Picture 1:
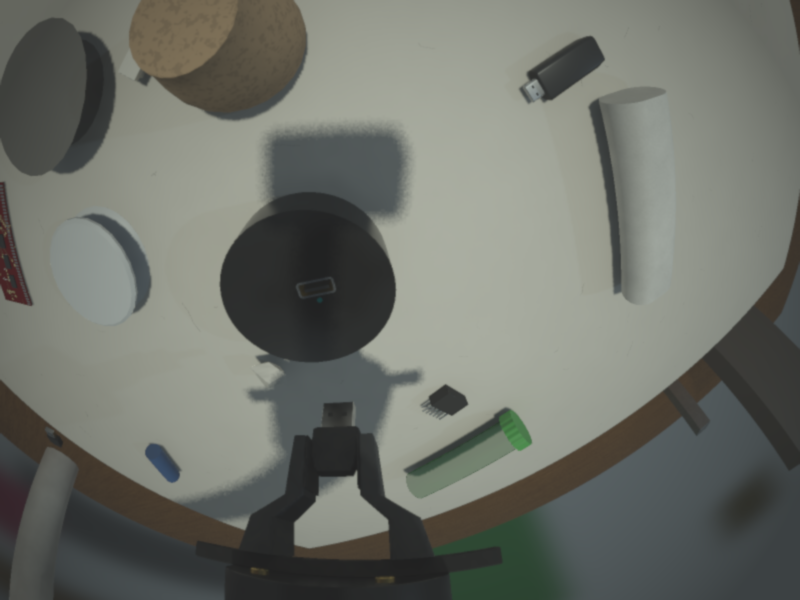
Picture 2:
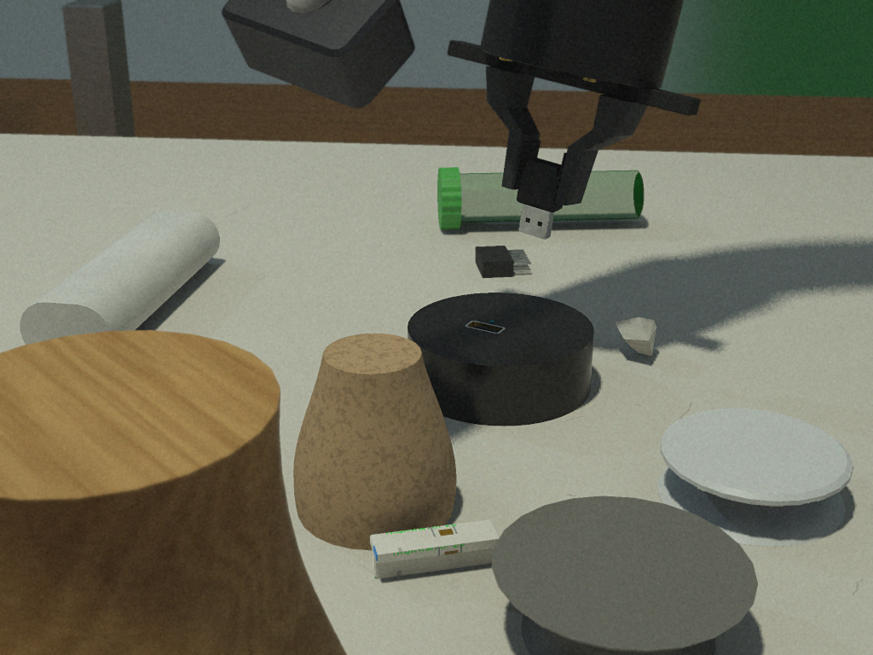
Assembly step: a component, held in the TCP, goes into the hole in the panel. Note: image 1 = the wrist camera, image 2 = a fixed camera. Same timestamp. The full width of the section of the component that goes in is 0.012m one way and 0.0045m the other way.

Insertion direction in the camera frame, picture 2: [0.00, 0.92, 0.39]
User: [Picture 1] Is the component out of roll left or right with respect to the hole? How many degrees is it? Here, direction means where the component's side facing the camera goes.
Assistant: Right, 2°
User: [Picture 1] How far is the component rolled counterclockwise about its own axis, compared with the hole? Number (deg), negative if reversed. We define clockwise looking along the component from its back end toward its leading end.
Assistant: -2
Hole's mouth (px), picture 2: (485, 327)
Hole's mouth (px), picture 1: (316, 287)
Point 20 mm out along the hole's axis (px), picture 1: (313, 320)
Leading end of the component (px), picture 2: (534, 234)
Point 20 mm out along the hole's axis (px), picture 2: (486, 276)
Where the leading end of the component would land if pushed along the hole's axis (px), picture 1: (337, 360)
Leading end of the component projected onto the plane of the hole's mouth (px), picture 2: (532, 294)
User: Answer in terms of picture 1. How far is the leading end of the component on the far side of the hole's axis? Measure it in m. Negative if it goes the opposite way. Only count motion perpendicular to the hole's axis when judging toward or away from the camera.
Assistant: 0.0373
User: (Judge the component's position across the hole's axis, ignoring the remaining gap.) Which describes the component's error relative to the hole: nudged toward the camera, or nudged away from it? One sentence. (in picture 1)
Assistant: It's nudged away from the camera.
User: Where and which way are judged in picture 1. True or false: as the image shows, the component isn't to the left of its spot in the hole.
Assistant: True
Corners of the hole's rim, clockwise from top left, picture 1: (297, 285), (330, 278), (334, 290), (301, 297)
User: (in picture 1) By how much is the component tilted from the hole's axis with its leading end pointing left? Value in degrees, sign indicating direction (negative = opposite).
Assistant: -6
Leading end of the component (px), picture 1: (339, 405)
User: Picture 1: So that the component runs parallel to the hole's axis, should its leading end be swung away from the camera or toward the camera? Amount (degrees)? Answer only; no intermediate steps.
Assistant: Away, 4°
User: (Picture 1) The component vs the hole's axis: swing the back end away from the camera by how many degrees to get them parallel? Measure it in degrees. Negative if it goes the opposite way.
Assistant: -4
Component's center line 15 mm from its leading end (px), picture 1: (337, 438)
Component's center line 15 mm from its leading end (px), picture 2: (540, 197)
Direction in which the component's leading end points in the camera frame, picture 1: [-0.05, -0.60, 0.80]
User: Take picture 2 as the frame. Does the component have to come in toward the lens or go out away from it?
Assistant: in
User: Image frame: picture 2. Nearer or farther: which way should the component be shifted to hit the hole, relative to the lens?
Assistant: Nearer
